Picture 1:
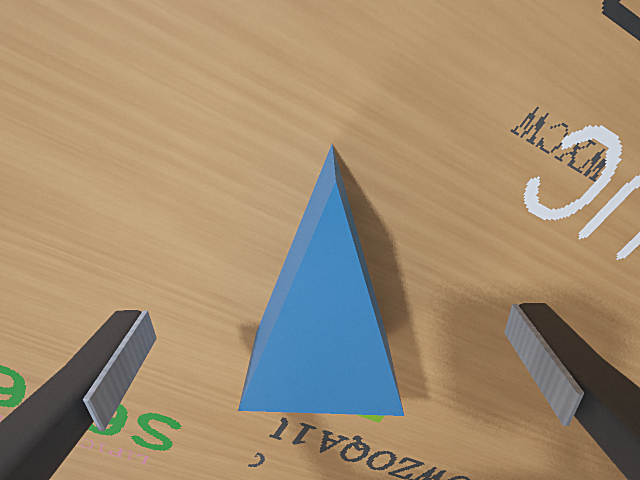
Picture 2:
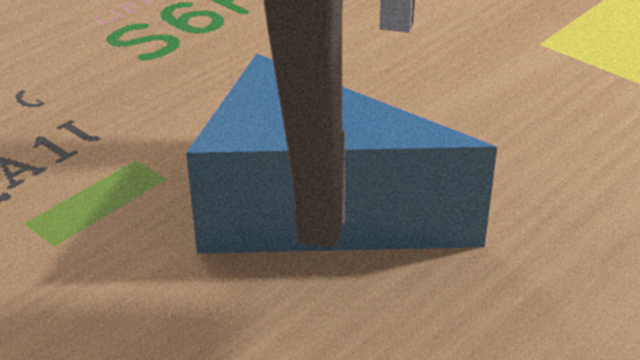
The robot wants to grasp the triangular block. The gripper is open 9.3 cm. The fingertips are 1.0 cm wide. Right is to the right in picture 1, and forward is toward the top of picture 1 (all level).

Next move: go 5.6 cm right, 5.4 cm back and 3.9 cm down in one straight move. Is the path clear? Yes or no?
No
